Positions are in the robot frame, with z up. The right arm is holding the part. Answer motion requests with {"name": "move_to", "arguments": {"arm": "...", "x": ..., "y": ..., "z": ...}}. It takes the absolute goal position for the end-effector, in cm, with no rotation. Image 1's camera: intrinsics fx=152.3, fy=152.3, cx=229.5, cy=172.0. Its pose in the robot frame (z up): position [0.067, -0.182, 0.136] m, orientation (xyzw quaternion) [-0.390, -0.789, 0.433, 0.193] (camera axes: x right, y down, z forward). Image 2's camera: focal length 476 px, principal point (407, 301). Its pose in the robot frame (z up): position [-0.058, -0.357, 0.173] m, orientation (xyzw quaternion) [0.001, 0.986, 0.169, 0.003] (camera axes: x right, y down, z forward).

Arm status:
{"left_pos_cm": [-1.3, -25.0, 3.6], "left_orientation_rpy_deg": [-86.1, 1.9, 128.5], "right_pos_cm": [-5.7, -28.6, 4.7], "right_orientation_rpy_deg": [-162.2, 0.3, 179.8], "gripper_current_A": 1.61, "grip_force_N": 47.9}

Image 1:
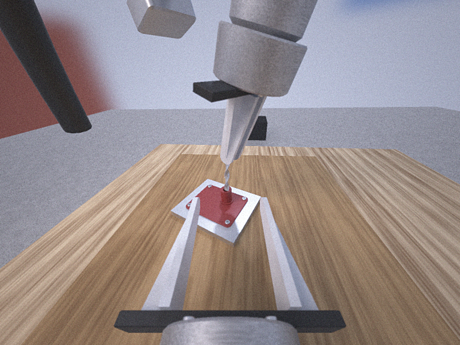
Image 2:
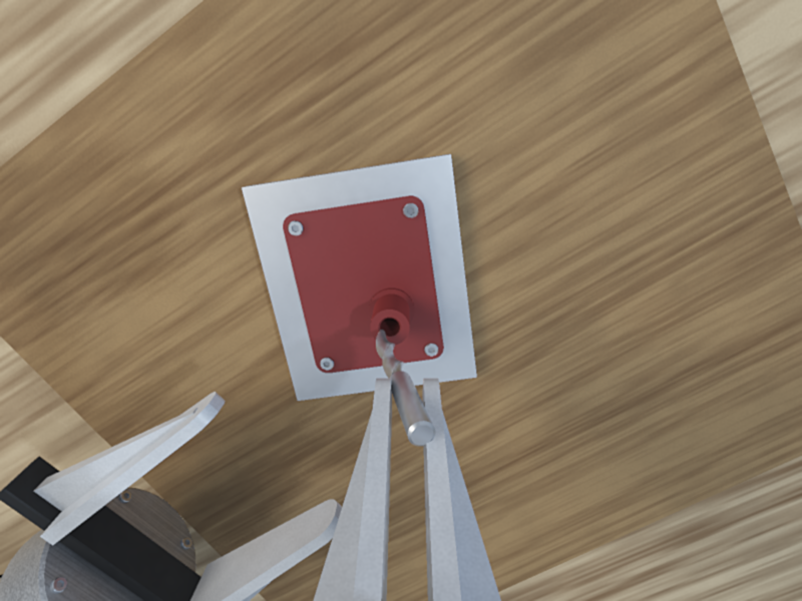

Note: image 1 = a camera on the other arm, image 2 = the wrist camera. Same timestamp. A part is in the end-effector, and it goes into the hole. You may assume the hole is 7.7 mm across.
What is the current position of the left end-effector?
[-1.3, -25.0, 3.6]

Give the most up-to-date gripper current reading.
1.61 A
